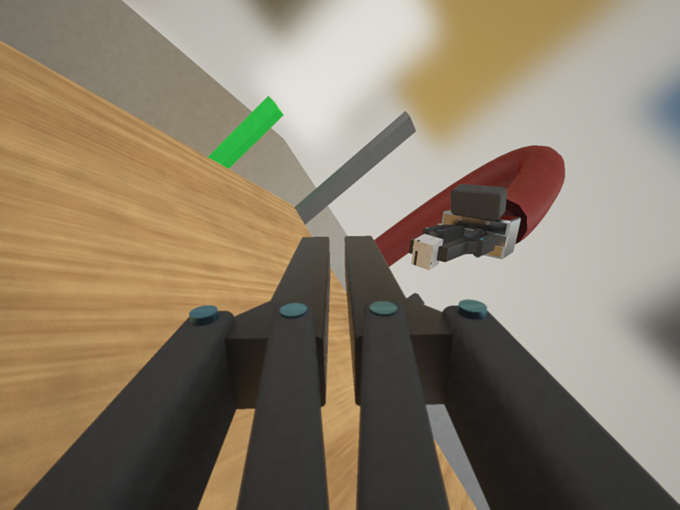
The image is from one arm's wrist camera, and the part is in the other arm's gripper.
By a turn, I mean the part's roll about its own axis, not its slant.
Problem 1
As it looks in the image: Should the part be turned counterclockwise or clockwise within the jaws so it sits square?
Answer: counterclockwise
